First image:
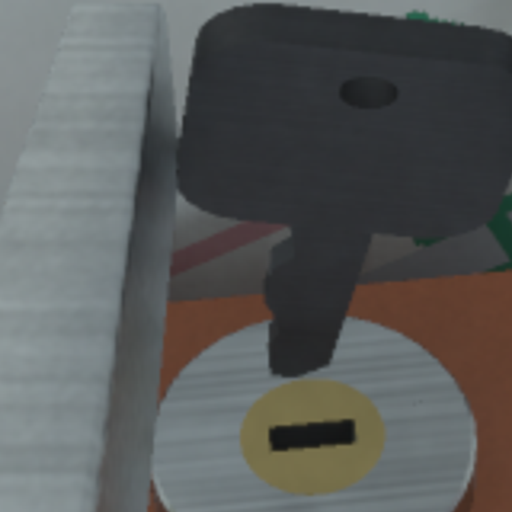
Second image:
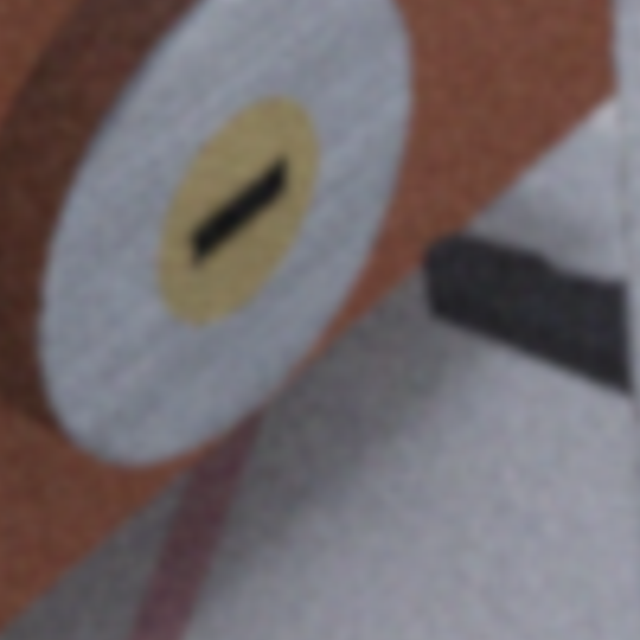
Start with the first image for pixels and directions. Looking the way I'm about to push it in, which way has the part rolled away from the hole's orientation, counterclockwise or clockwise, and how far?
Clockwise, 7°.
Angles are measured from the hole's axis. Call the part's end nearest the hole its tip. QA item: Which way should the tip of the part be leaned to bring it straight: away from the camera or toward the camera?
The tip should be leaned 15° toward the camera.
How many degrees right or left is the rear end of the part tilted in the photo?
9° right.
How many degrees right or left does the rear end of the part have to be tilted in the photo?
9° left.
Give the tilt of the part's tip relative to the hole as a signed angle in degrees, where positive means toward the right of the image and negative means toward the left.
-9°
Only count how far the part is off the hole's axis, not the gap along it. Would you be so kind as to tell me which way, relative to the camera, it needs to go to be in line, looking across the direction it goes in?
Away from the camera
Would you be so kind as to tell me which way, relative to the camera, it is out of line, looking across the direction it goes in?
Toward the camera
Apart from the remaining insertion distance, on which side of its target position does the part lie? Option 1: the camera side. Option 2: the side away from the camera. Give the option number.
1
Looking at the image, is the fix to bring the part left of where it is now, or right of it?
The fix is to bring it right.
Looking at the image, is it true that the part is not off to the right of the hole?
Yes
